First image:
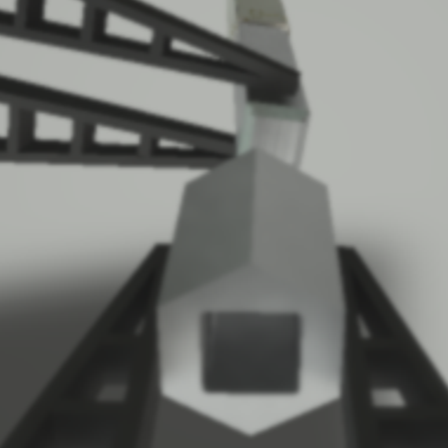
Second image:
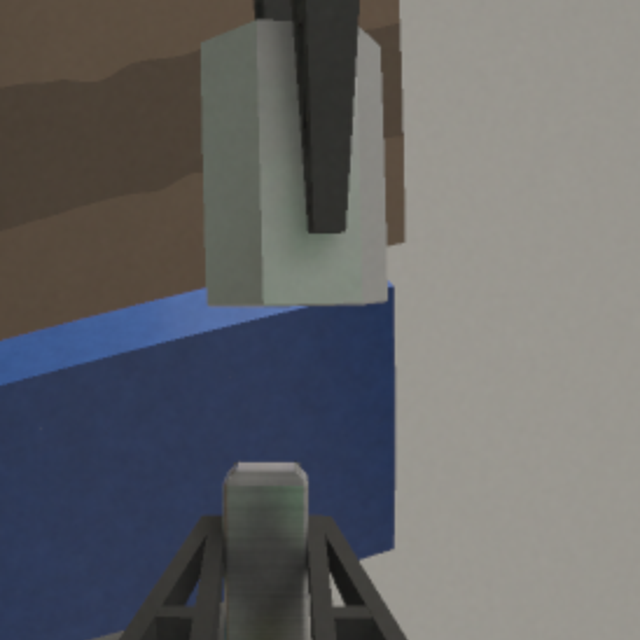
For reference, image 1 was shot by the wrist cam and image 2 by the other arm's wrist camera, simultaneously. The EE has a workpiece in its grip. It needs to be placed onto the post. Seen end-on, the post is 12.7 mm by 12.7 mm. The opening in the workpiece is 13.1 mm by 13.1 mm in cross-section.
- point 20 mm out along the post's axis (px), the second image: (265, 335)
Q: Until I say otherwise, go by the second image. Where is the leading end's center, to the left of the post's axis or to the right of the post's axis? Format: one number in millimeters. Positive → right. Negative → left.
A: 4.9
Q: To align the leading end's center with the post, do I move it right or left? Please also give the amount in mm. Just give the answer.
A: 4.9 mm left
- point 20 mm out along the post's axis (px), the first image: (281, 185)
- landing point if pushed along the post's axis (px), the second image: (298, 470)
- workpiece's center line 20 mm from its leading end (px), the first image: (253, 280)
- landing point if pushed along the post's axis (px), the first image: (250, 160)
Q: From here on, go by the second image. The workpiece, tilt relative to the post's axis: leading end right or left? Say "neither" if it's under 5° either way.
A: neither
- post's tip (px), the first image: (274, 140)
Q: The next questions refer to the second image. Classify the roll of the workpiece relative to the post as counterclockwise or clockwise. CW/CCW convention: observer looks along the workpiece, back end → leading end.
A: counterclockwise
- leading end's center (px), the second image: (298, 303)
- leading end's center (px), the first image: (255, 220)
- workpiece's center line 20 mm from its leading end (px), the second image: (295, 168)
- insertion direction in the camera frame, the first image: [-0.07, -0.41, 0.91]
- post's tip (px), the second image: (266, 466)
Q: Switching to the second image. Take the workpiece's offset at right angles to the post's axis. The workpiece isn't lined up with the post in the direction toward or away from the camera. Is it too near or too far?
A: Too near
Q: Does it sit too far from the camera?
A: No.
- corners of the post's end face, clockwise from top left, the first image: (251, 111), (305, 118), (296, 168), (243, 161)
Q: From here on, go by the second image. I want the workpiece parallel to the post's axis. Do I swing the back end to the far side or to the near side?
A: far side
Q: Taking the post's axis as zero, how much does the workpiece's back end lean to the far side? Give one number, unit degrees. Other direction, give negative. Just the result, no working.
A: -4
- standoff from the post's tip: 24.7 mm
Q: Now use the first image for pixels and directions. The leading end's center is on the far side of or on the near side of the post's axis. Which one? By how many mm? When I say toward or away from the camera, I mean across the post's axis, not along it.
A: 3.7 mm to the far side
